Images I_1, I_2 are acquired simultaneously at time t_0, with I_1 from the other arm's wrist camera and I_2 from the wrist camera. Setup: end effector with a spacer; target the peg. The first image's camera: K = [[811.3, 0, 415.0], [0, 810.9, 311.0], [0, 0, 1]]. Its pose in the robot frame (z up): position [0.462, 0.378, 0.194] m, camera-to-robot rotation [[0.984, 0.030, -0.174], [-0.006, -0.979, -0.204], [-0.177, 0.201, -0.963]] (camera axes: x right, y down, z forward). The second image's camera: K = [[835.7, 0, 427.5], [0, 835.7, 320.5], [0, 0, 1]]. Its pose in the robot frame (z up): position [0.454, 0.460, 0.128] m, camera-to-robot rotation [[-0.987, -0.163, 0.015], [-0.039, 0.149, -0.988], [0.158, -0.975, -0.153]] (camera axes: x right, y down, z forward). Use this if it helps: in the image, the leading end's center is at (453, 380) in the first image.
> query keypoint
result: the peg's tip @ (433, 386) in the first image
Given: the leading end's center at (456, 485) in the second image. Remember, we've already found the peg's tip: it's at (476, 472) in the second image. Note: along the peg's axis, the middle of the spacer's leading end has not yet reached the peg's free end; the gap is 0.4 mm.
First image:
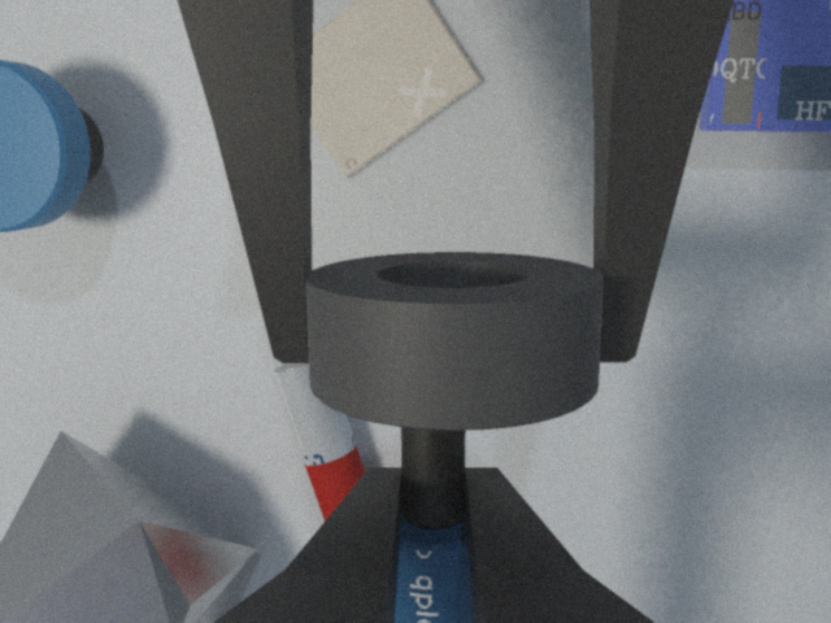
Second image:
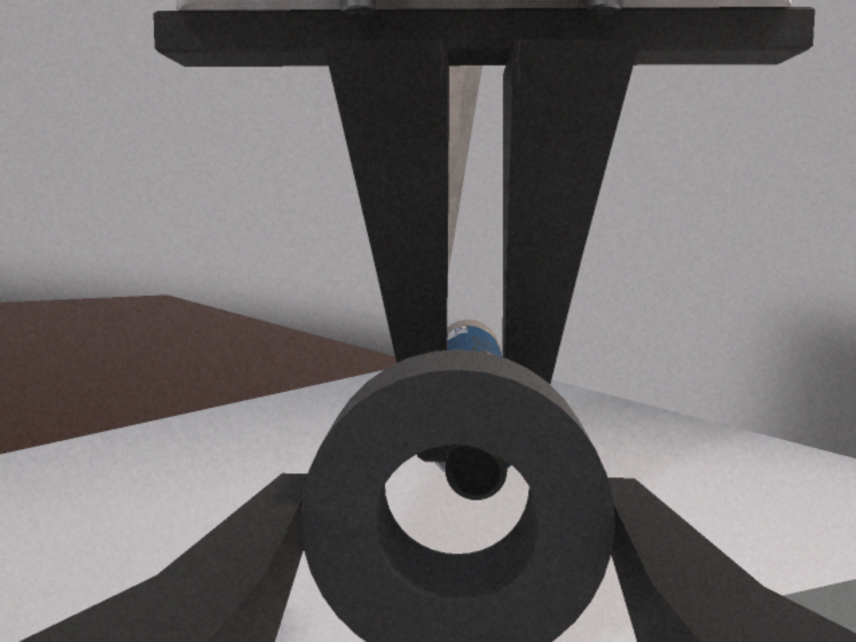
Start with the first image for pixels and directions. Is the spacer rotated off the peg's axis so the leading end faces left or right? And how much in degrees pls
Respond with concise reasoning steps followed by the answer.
Leading end at (453, 380)
10 mm back along its center line: (453, 309)
If it were straight, that would be at (453, 309)
The difference has a component of 0.0 px right
At about 7.43 px/mm, that's 0.0 / 7.43 = 0.0 mm
Its tail end leans asin(0.0 / 10) = 0° that way
Final answer: 0 degrees
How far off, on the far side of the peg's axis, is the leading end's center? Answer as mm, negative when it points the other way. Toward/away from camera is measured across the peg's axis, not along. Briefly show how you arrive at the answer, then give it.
The first image: leading end at (453, 380), peg at (433, 386)
The second image: leading end at (456, 485), peg at (476, 472)
Let g be the gap along the axis, d the offset away from the first image's camera, and s the offset to the right in the first image
s ≈ 2.7 mm
In the first image it looks 0.9 mm out along the axis: 0.95 g + 0.31 d = 0.9
In the second image it looks 1.6 mm out along the axis: 0.31 g + 0.95 d - 0.08 s = 1.6
Solving: g = 0.4 mm, d = 1.8 mm
Final answer: 1.8
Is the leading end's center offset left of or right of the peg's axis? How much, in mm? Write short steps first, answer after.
Leading end at (453, 380), peg at (433, 386)
Gap along the axis ≈ 0.4 mm
Pushed straight on, it lands at (453, 382)
Its miss has a component of 20.0 px right
Scale that way ≈ 7.33 px/mm
Offset = 20.0 / 7.33 = 2.7 mm
Final answer: 2.7 mm right
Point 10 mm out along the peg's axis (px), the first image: (432, 314)
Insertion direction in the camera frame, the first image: [0.01, 0.98, 0.22]
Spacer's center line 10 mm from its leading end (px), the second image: (456, 510)
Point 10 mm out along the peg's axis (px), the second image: (477, 496)
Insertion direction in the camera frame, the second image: [0.04, -0.13, 0.99]
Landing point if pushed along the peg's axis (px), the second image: (456, 484)
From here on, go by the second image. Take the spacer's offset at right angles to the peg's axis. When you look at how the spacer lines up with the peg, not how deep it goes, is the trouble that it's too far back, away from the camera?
Yes
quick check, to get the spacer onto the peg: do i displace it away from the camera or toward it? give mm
toward the camera, 1.6 mm
